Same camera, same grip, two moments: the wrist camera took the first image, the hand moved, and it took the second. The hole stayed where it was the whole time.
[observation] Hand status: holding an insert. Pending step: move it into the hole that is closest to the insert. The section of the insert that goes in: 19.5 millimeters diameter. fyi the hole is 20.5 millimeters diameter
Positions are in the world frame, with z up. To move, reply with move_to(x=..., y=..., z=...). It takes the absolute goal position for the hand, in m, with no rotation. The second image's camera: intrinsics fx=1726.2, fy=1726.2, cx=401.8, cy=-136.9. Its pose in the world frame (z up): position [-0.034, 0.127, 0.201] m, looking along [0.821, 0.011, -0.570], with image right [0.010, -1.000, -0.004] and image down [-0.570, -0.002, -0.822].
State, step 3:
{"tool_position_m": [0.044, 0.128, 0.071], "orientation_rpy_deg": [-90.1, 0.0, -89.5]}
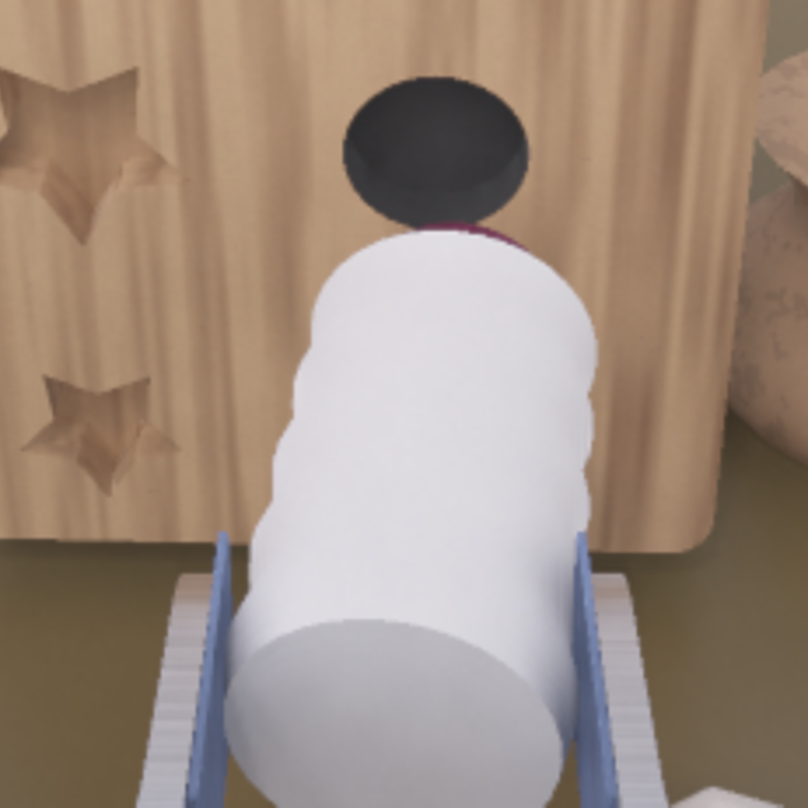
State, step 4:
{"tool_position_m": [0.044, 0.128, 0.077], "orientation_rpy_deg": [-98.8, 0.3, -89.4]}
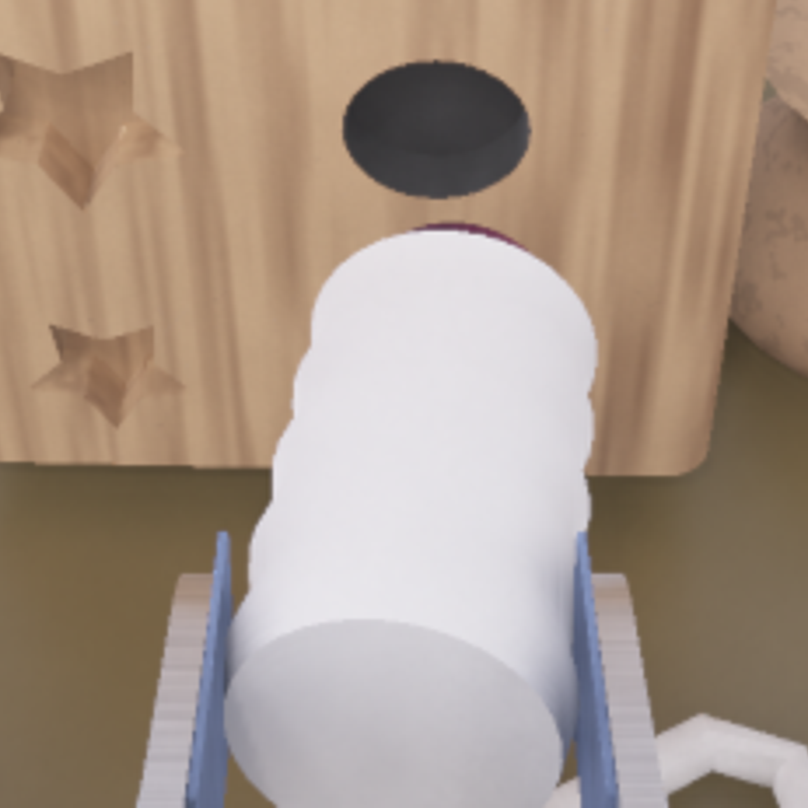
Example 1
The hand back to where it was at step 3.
move_to(x=0.044, y=0.128, z=0.071)
